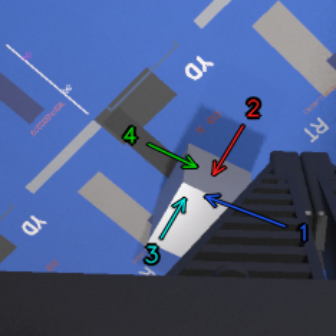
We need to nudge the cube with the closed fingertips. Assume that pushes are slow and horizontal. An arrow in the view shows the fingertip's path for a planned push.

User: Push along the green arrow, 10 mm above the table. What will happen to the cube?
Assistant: It slides, and turns clockwise by about 40° (seen from above).
